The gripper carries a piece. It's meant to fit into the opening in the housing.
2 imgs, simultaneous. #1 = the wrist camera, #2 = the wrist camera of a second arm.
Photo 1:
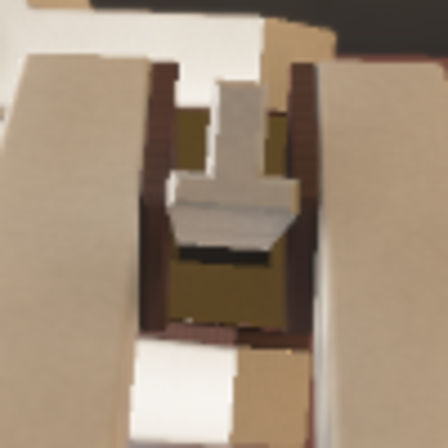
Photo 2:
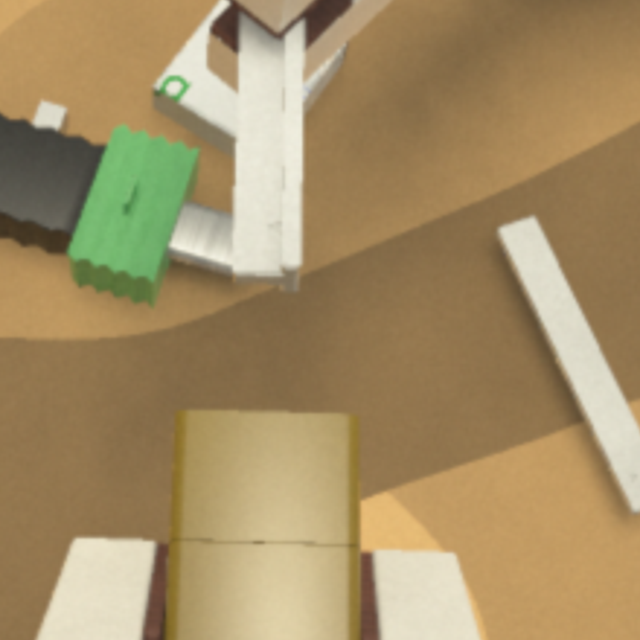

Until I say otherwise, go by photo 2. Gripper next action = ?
It's lined up and straight, so slide it straight in.

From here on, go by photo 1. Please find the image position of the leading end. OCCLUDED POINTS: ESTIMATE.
[226, 201]

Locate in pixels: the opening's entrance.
[226, 216]

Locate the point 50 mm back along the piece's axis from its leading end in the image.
[235, 150]

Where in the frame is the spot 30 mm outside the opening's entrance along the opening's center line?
[228, 196]

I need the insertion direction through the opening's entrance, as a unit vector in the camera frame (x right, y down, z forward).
[-0.03, 0.28, 0.96]

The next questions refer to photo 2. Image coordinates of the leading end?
[265, 280]

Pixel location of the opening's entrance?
[265, 437]

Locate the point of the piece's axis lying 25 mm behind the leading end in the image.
[270, 72]

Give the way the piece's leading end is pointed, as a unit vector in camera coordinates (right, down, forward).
[-0.03, 0.93, -0.36]

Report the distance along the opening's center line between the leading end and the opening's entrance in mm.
17 mm

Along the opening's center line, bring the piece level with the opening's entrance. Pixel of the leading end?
[261, 436]

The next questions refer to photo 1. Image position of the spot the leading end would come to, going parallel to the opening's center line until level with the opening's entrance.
[225, 212]

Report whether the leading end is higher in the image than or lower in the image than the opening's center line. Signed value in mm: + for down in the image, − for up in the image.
0
